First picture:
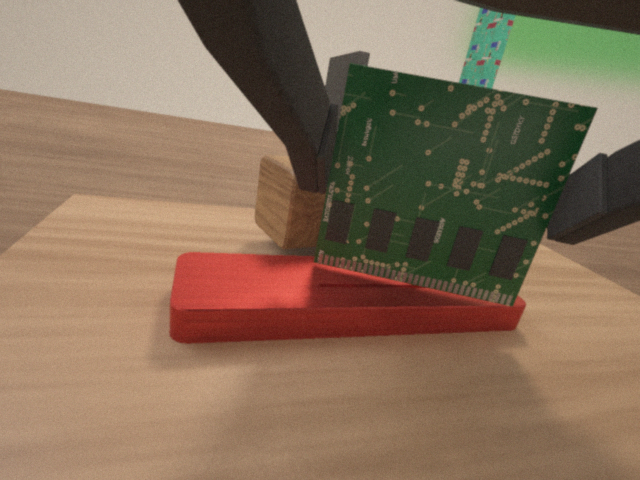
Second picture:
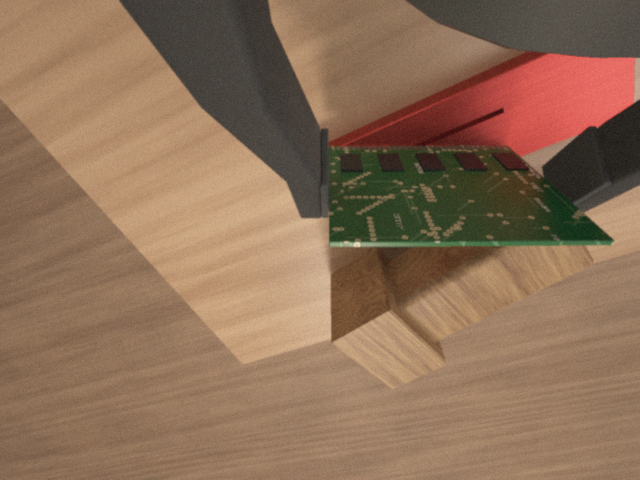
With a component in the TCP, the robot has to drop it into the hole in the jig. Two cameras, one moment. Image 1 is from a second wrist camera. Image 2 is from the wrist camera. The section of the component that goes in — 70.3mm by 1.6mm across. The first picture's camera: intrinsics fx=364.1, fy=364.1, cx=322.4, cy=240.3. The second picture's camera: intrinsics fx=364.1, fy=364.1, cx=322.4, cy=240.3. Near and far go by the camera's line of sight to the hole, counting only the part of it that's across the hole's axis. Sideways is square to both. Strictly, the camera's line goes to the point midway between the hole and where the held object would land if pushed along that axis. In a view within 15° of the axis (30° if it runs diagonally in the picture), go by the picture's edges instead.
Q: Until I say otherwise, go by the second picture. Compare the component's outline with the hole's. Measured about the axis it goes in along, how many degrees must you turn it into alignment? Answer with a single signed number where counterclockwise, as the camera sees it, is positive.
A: +25 degrees

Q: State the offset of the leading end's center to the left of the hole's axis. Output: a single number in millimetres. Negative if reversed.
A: -1.7

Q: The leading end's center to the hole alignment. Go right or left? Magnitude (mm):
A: Left, 1.7 mm

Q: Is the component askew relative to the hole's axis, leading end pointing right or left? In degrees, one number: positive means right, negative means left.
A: 0
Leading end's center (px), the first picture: [410, 283]
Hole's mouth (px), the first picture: [414, 286]
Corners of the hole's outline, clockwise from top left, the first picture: [320, 283], [489, 285], [493, 288], [322, 287]
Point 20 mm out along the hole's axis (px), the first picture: [429, 234]
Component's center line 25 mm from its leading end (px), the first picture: [430, 216]
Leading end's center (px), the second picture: [417, 147]
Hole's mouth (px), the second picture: [412, 148]
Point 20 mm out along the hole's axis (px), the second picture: [423, 169]
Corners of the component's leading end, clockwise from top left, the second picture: [331, 146], [503, 145], [502, 149], [331, 150]
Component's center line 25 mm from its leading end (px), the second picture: [432, 174]
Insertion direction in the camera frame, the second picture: [0.01, -0.58, 0.82]
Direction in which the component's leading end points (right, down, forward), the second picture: [0.01, -0.58, 0.82]
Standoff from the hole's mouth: 1.2 mm
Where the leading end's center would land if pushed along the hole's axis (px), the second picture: [416, 146]
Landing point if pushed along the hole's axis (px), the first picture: [410, 286]

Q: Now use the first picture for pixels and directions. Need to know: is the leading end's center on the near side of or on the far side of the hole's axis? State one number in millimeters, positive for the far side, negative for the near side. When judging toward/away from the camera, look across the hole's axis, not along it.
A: -1.1

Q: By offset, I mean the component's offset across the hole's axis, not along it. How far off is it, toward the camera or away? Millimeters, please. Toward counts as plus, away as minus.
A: +1.1 mm
